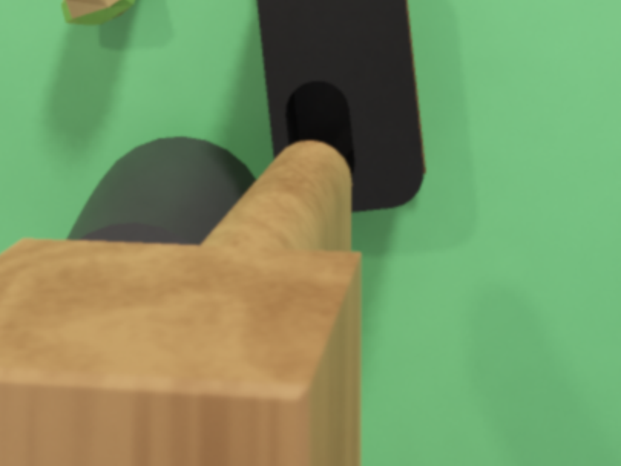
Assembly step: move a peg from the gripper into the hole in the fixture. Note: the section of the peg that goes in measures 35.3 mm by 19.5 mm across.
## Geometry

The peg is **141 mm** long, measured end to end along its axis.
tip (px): [310, 216]
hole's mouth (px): [320, 138]
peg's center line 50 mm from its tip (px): [263, 294]
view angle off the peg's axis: 19 degrees
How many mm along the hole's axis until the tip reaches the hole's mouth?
Unclear from nearly end-on: roughly 65 to 101 mm. A side view would help.
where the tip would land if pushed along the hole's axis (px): [324, 130]
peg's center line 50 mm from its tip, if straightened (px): [296, 302]
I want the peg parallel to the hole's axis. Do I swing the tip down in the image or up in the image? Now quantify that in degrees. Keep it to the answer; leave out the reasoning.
up, 2 degrees
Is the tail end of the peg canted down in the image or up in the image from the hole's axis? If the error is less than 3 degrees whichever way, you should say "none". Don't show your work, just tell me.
none
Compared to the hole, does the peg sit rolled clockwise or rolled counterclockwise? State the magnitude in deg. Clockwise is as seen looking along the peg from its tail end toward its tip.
clockwise, 6 degrees
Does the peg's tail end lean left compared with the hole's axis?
yes
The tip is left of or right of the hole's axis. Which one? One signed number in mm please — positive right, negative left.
+1
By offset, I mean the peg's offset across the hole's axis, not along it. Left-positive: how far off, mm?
-1 mm
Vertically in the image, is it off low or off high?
High
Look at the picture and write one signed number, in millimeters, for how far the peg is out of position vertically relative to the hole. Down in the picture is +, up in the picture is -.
-2 mm
